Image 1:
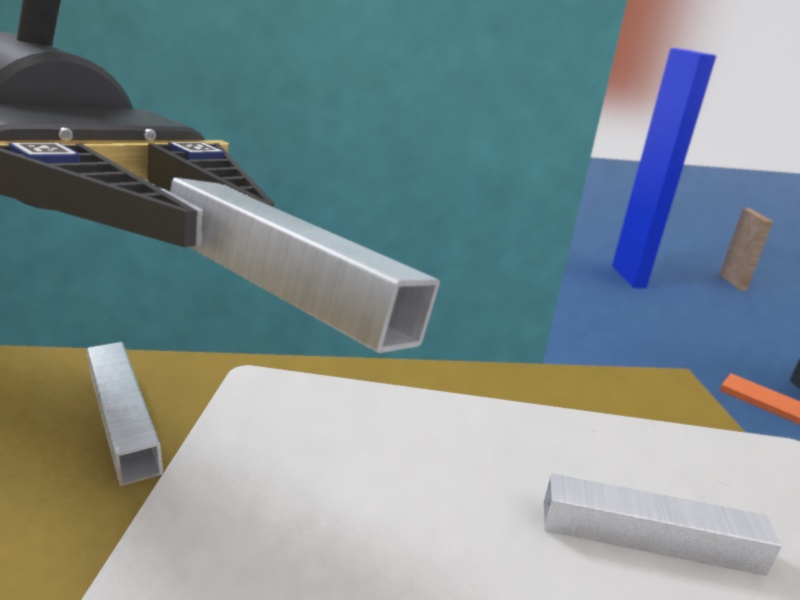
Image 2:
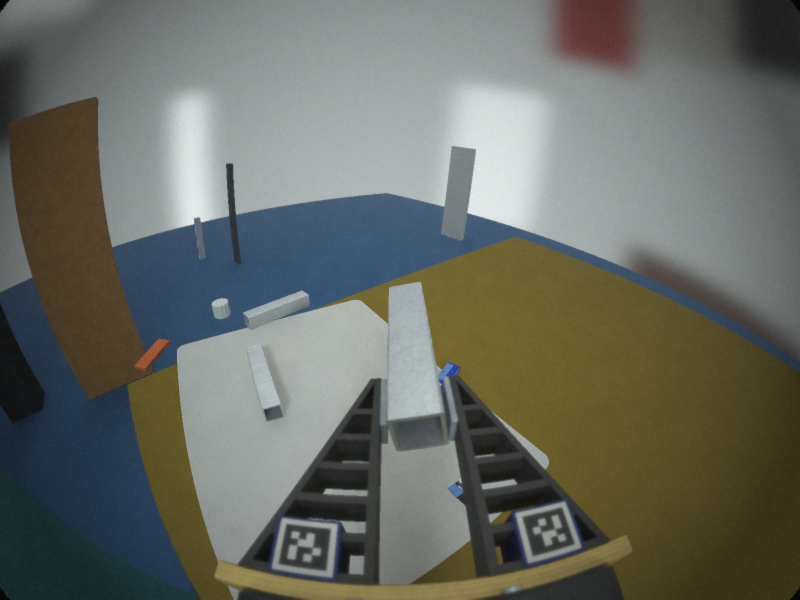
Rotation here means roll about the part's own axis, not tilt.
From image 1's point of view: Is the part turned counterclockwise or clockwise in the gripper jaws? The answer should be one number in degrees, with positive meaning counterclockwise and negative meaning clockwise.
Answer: -10
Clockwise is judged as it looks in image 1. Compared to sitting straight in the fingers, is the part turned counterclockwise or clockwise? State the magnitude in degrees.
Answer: Clockwise, 10°
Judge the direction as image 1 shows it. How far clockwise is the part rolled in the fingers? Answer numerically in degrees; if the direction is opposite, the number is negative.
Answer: 10
